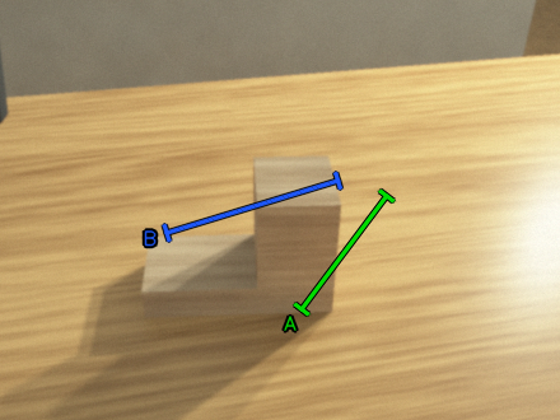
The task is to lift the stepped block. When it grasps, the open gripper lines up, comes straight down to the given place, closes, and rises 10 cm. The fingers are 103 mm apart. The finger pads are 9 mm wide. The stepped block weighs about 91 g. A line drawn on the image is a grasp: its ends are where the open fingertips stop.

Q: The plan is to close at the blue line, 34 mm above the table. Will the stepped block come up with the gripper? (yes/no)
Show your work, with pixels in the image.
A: Open fingertips: (166, 232) and (337, 180)
Way in: clear.
The fingers overlap it by 31 mm from their tips.
They meet a corner or a slope.
That's too steep for friction to hold.
Answer: no
